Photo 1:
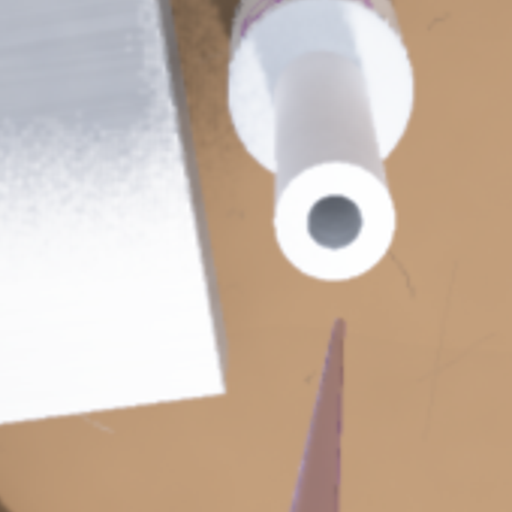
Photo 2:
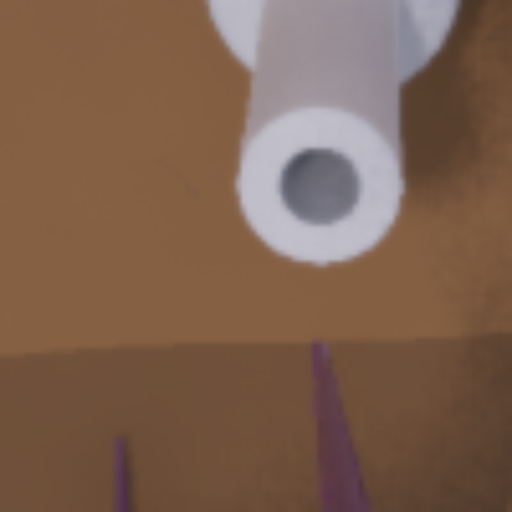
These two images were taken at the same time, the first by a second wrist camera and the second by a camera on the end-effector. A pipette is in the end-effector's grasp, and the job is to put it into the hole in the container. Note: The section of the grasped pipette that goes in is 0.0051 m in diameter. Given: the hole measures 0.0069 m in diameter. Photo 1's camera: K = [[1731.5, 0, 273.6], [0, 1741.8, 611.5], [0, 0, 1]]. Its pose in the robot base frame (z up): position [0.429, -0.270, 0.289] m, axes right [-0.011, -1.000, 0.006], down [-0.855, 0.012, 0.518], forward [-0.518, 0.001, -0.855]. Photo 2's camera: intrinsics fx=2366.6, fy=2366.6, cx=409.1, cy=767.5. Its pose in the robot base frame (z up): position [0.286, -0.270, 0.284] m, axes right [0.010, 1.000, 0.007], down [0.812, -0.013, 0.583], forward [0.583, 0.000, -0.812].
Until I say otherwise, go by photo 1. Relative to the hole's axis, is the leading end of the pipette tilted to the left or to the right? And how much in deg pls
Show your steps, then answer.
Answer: Leading end at [339, 322]
30 mm back along its center line: [320, 465]
If it were straight, that would be at [352, 453]
The difference has a component of 33.1 px to the left
At about 11.5 px/mm, that's 33.1 / 11.5 = 2.9 mm
Its back end leans asin(2.9 / 30) = 6° that way, so its leading end points to the right
Answer: Right, 6°
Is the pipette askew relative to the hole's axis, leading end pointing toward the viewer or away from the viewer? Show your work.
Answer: Leading end at [339, 322]
30 mm back along its center line: [320, 465]
If it were straight, that would be at [352, 453]
The difference has a component of 9.1 px away from the viewer
At about 10.4 px/mm, that's 9.1 / 10.4 = 0.9 mm
Its back end leans asin(0.9 / 30) = 2° that way, so its leading end points toward the viewer
Answer: Toward
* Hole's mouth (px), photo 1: [334, 222]
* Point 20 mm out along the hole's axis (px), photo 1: [341, 283]
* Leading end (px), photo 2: [318, 346]
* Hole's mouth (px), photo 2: [320, 186]
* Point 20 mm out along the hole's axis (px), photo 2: [313, 285]
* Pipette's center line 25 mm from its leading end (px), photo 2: [344, 500]
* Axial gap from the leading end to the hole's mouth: 30.9 mm
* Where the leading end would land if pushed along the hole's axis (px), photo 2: [327, 186]
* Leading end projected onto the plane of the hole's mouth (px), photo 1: [329, 222]
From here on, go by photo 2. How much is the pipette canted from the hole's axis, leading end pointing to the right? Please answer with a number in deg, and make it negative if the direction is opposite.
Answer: -5
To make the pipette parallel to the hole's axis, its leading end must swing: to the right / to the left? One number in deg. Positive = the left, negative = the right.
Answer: -5
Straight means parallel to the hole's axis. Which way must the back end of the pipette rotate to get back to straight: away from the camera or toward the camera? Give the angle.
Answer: Away from the camera, 3°
